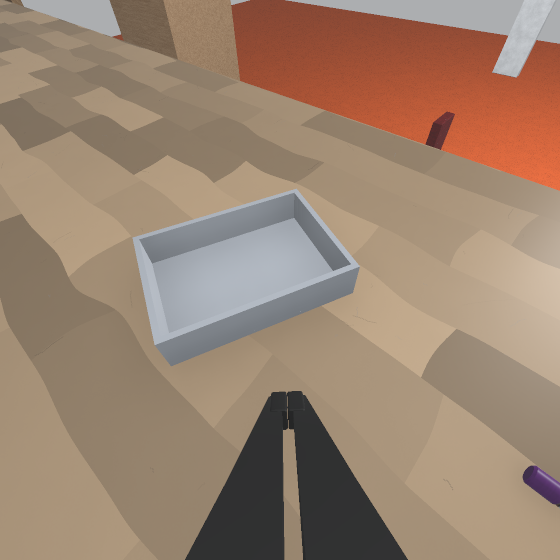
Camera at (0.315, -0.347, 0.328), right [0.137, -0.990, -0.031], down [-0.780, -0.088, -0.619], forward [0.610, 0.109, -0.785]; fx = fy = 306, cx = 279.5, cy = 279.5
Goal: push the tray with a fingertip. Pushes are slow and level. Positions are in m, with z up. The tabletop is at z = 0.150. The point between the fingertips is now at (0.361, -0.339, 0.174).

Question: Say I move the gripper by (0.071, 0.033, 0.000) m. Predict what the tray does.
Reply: It slides along with almost no turn.

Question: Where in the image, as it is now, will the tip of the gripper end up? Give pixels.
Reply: (250, 279)

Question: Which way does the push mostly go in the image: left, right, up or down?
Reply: up

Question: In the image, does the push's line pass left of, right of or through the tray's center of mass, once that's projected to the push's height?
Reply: Through it

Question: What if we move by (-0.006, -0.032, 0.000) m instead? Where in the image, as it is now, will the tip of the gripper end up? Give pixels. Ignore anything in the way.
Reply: (354, 422)

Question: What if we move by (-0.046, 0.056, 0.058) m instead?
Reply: (52, 481)
